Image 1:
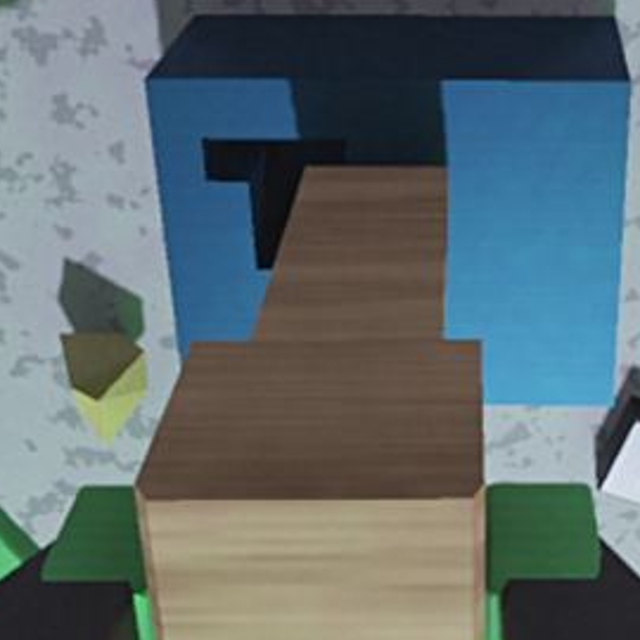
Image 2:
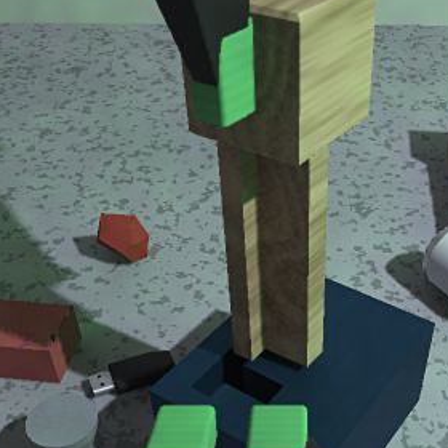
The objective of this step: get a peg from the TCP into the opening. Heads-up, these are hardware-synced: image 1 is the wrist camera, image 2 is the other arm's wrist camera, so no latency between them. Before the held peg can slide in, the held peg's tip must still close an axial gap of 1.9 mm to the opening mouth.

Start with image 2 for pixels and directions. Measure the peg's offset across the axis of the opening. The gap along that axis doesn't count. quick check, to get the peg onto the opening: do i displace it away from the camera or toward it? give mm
toward the camera, 10 mm
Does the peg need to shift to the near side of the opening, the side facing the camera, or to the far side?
near
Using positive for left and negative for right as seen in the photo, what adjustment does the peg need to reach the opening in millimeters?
+11 mm
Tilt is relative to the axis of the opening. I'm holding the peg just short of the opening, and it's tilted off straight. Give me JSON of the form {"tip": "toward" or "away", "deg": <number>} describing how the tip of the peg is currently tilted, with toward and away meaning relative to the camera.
{"tip": "toward", "deg": 3.0}
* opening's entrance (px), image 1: (278, 206)
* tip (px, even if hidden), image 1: (379, 232)
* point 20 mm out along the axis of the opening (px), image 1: (254, 266)
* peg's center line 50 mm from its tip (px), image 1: (353, 401)
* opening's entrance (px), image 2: (244, 379)
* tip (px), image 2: (284, 347)
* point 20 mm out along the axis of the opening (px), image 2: (241, 322)
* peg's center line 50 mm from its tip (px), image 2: (281, 179)
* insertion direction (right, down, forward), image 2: [-0.02, 0.71, 0.70]
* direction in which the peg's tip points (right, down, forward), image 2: [-0.01, 0.75, 0.66]
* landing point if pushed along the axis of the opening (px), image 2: (284, 352)
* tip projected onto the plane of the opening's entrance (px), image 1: (380, 227)
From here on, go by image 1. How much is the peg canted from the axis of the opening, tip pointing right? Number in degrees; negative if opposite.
-1.0
